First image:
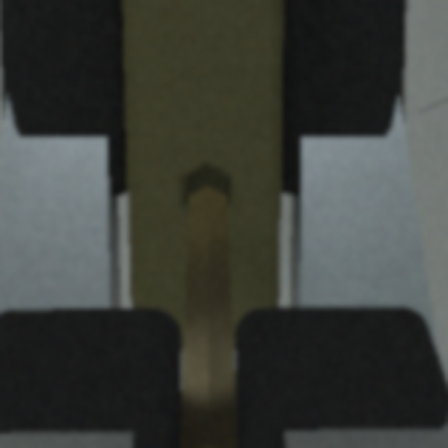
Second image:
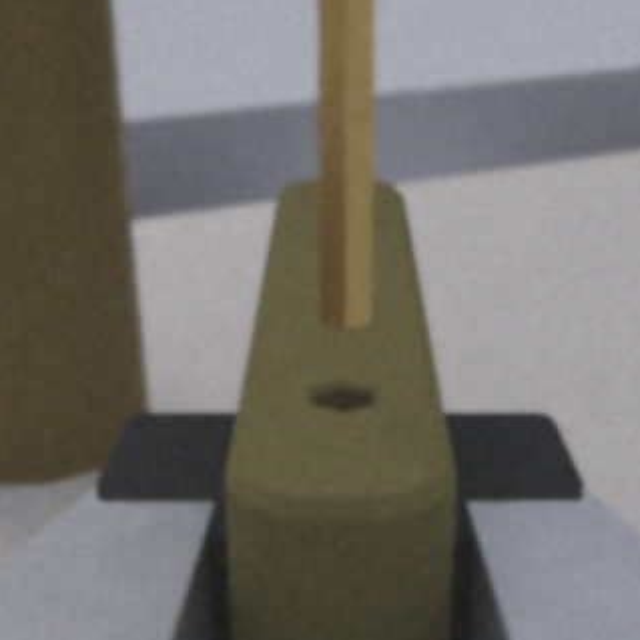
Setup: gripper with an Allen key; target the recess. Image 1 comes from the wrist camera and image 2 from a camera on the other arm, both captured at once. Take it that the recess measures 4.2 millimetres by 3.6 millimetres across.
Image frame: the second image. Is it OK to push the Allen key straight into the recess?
Yes. It's lined up and straight, so push it straight in.

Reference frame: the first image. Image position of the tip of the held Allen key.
(208, 206)

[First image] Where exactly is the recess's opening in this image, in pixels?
(207, 192)

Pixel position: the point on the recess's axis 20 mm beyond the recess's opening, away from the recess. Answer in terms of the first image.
(208, 272)

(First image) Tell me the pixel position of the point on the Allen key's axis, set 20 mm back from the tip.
(208, 291)

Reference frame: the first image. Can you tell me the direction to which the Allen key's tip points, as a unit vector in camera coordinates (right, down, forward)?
[-0.04, -0.35, 0.93]

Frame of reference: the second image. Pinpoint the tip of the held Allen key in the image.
(345, 322)

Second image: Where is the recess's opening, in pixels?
(344, 395)

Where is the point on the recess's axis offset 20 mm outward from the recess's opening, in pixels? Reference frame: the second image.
(345, 28)

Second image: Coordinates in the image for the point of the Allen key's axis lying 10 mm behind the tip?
(345, 141)

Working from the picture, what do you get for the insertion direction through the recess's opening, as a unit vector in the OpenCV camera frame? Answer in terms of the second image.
[-0.01, 0.90, 0.43]

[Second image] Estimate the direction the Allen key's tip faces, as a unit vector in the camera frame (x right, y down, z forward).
[-0.01, 0.90, 0.43]

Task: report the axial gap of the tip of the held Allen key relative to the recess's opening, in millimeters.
4.3

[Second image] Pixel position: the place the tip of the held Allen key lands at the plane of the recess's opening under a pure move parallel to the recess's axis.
(345, 394)

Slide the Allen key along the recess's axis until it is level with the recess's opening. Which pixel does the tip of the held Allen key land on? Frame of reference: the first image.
(207, 190)
